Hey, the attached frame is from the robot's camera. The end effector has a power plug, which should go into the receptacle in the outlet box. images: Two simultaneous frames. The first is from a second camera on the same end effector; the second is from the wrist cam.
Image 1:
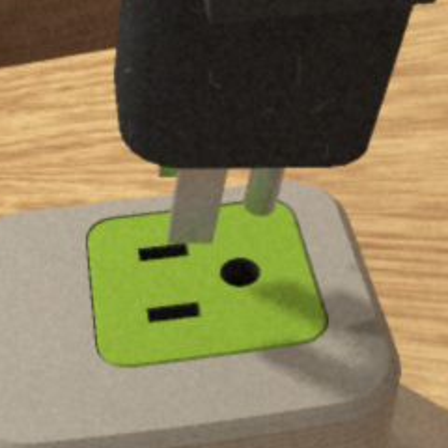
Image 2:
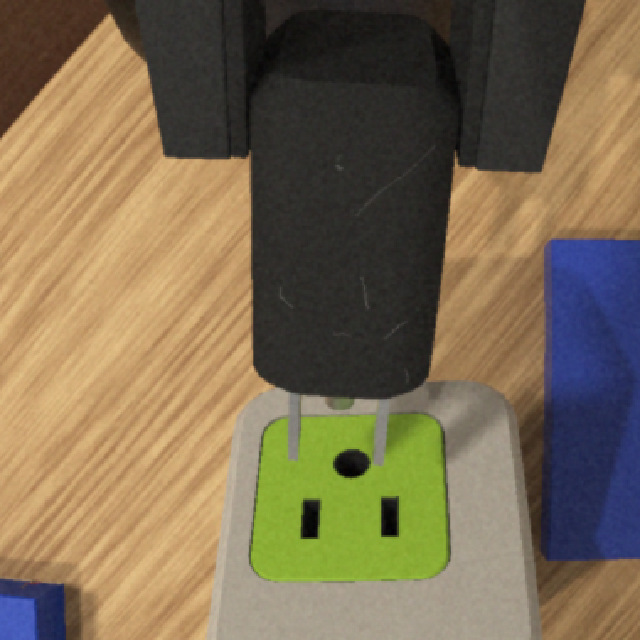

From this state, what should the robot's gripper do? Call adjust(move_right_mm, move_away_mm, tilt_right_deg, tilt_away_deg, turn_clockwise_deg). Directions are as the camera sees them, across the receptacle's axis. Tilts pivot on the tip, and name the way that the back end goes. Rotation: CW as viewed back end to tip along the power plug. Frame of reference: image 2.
adjust(1.0, -3.3, -7, -8, -1)
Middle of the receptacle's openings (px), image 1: (201, 277)
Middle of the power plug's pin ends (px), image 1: (219, 206)
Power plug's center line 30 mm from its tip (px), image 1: (252, 47)
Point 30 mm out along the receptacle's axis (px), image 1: (194, 122)
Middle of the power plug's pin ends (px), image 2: (337, 427)
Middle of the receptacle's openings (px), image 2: (351, 491)
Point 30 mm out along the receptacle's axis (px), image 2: (338, 367)
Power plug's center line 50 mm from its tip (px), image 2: (353, 130)
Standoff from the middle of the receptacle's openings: 13 mm
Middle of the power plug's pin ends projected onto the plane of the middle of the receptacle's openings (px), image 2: (343, 476)
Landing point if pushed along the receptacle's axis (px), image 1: (220, 268)
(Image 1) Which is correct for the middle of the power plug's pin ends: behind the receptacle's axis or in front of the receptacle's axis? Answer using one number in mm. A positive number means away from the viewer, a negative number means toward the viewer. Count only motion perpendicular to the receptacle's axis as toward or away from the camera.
+2
